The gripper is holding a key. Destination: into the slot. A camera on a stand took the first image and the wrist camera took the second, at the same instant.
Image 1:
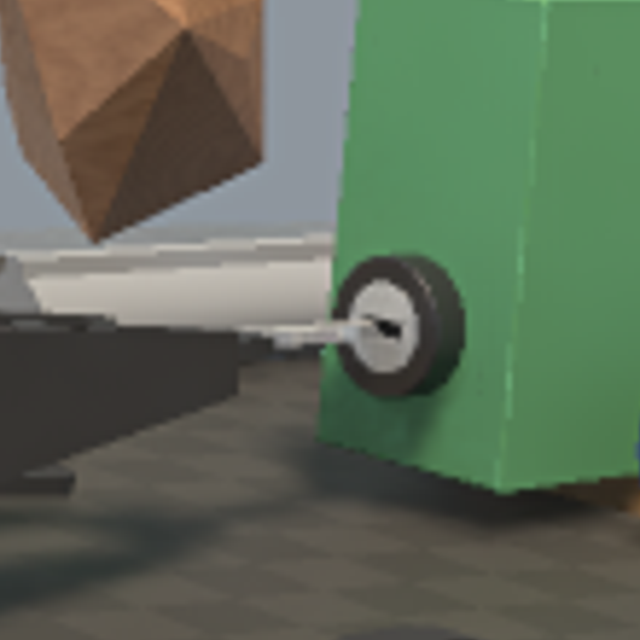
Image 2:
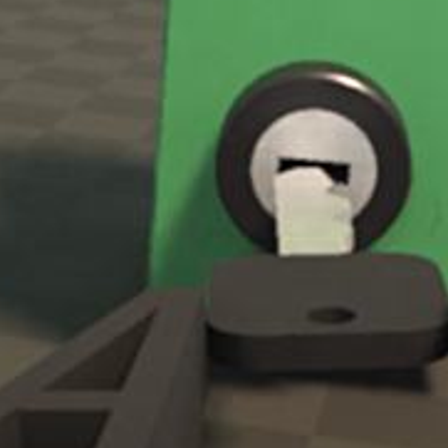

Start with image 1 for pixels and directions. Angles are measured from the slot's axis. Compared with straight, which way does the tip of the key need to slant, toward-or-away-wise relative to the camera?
Toward the camera

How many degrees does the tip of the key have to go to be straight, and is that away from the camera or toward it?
3°, toward the camera

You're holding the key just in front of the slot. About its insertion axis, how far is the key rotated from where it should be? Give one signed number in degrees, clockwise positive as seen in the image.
-6°

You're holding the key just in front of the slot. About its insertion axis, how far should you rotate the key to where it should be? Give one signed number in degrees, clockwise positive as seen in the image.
+6°

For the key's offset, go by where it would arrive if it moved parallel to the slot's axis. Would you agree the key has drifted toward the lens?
No

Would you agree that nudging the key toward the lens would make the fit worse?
No
